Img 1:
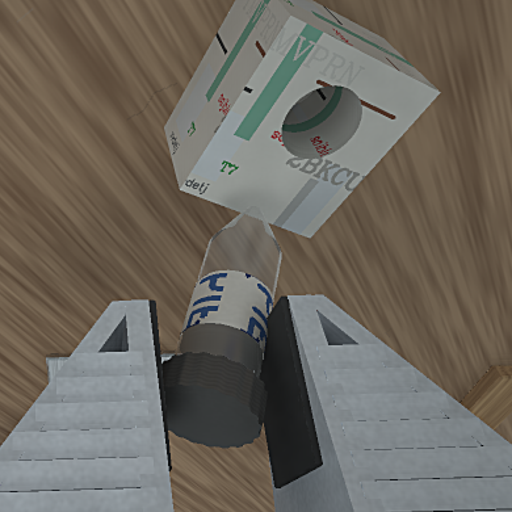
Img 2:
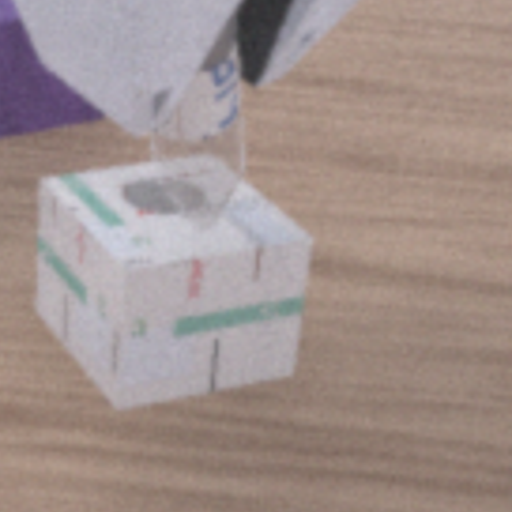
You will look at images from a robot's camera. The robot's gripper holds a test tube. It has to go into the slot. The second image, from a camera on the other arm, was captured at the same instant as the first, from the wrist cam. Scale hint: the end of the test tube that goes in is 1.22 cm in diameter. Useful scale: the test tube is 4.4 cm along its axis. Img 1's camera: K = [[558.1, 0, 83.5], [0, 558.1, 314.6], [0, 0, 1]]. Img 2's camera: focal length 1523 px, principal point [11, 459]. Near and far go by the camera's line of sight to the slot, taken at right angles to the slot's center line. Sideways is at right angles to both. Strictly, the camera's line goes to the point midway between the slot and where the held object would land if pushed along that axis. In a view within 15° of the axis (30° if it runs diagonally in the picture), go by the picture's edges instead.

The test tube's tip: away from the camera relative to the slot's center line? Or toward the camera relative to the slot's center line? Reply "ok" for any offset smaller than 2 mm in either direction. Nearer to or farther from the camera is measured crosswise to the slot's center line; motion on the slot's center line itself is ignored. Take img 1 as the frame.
Away
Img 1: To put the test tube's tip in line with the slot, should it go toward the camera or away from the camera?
Toward
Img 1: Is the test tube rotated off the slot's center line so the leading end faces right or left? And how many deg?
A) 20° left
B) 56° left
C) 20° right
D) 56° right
C
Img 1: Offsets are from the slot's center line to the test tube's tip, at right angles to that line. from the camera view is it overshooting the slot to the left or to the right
to the left
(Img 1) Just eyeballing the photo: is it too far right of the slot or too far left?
It's too far left.
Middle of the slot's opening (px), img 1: [321, 124]
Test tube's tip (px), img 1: [253, 212]
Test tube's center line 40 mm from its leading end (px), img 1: [208, 396]
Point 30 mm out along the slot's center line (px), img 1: [396, 237]
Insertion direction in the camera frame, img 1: [-0.02, -0.72, 0.69]
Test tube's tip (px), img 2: [205, 224]
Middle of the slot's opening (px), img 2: [163, 195]
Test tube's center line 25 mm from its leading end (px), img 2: [191, 85]
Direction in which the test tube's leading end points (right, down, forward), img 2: [0.18, 0.59, 0.79]
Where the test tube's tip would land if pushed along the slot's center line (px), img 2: [203, 247]
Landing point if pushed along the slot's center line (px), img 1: [249, 201]
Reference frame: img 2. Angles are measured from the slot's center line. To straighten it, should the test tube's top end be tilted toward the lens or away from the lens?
Away from the lens, 20 degrees.
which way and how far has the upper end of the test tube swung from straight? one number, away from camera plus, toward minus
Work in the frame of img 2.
-20°
